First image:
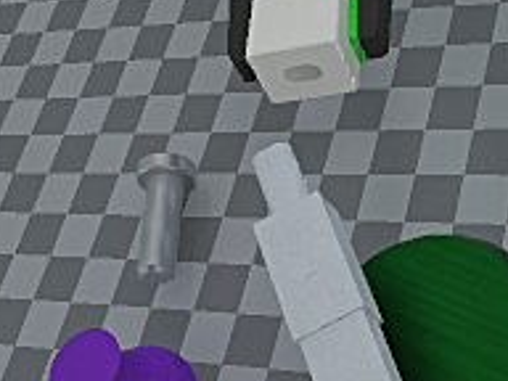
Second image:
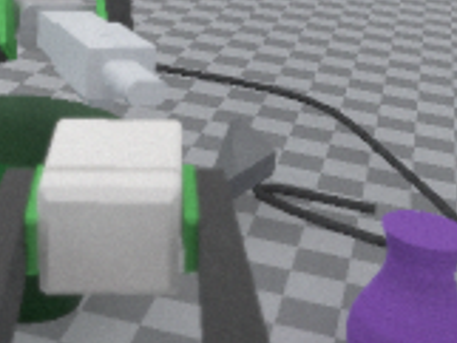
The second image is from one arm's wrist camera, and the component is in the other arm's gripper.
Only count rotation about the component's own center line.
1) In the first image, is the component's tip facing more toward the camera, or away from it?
Away
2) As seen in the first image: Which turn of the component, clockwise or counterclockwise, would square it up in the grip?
Clockwise
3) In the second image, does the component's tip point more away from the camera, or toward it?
Toward
